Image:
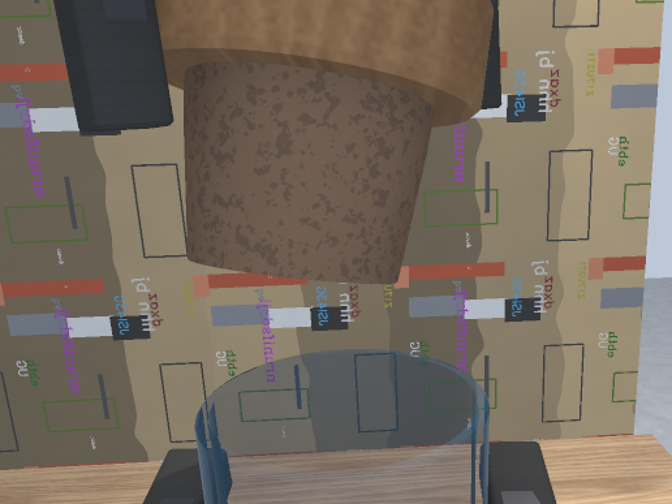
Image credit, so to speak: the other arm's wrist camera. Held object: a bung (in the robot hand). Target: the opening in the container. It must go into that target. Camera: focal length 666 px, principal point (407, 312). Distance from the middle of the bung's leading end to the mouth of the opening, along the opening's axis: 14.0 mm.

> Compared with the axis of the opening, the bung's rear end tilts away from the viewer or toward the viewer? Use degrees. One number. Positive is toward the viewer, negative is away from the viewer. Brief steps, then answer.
If it were straight, the bung would be seen about 76° from end-on
It's seen about 86° from end-on
Its rear end leans 86 - 76 = 10° away from the viewer, so its leading end points toward the viewer
=> -10

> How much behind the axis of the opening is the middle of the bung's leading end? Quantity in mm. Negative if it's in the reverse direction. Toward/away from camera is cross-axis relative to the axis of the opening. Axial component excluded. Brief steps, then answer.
Leading end at (295, 269), opening at (344, 400)
Gap along the axis ≈ 14.0 mm
Pushed straight in, it lands at (302, 360)
Its miss has a component of 42.8 px away from the viewer
Scale that way ≈ 2.88 px/mm
Offset = 42.8 / 2.88 = 14.9 mm
=> 14.9

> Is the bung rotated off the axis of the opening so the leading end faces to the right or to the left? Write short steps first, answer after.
Leading end at (295, 269)
30 mm back along its center line: (317, 52)
If it were straight, that would be at (278, 43)
The difference has a component of 37.9 px to the right
At about 7.61 px/mm, that's 37.9 / 7.61 = 5.0 mm
Its rear end leans asin(5.0 / 30) = 10° that way, so its leading end points to the left
=> Left

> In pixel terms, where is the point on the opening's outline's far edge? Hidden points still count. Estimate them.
(338, 352)

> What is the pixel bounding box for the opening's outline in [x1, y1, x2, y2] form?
[209, 352, 476, 470]

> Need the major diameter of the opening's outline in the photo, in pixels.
268 px

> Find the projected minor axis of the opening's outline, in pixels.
118 px

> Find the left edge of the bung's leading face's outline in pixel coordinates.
(189, 257)

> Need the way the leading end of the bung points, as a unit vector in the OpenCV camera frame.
[-0.12, 0.99, 0.12]

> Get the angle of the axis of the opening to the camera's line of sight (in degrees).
65°

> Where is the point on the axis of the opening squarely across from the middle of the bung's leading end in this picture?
(339, 296)
